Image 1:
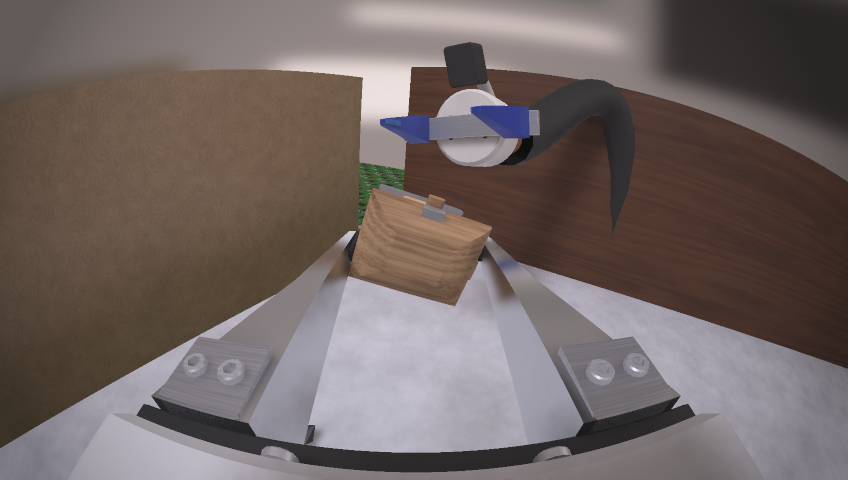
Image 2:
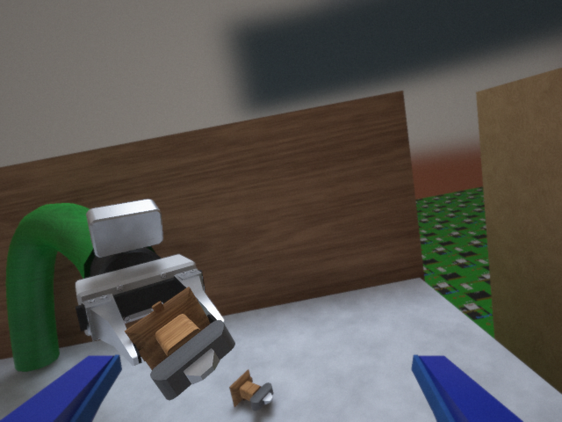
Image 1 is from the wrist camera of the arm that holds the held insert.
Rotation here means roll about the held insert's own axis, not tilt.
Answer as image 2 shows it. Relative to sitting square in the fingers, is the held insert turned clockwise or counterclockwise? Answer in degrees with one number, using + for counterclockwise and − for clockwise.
18.8

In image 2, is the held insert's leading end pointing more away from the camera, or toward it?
Toward
